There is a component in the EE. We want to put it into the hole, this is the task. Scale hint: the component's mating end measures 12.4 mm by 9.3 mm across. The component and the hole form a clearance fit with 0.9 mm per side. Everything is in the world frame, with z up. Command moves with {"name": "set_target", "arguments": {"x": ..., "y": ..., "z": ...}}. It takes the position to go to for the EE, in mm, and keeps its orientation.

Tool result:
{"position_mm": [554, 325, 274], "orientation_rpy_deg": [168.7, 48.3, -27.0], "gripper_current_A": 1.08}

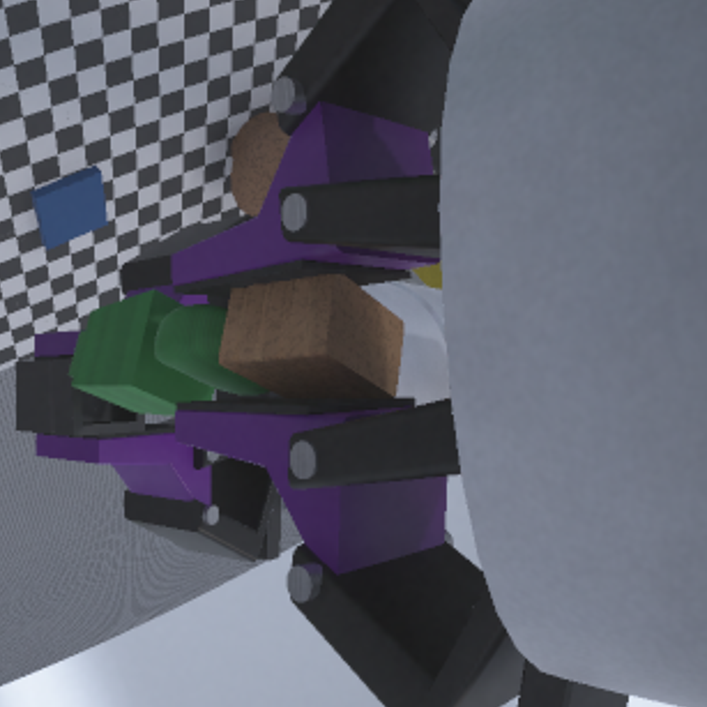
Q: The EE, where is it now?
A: [554, 325, 274]
